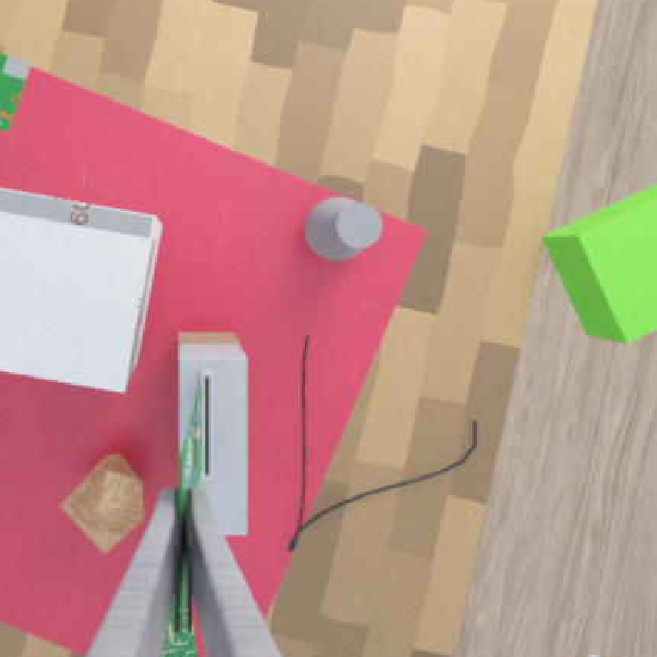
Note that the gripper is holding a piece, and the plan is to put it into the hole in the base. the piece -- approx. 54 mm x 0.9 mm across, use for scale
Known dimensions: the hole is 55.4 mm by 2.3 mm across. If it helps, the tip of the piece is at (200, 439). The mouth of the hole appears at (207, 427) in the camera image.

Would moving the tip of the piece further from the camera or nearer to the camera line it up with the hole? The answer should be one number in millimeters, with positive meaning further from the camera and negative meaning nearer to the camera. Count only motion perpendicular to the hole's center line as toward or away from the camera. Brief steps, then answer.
Tip at (200, 439), hole at (207, 427)
Gap along the axis ≈ 36.2 mm
Pushed straight in, it lands at (198, 415)
Its miss has a component of 12.5 px nearer to the camera
Scale that way ≈ 1.8 px/mm
Offset = 12.5 / 1.8 = 6.9 mm
=> 6.9
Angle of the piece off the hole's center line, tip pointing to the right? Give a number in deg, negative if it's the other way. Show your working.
Tip at (200, 439)
50 mm back along its center line: (191, 489)
If it were straight, that would be at (205, 489)
The difference has a component of 13.7 px to the left
At about 2.62 px/mm, that's 13.7 / 2.62 = 5.2 mm
Its back end leans asin(5.2 / 50) = 6° that way, so its tip points to the right
=> 6
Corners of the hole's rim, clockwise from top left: (205, 377), (209, 377), (209, 476), (205, 476)
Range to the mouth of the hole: 29.0 cm
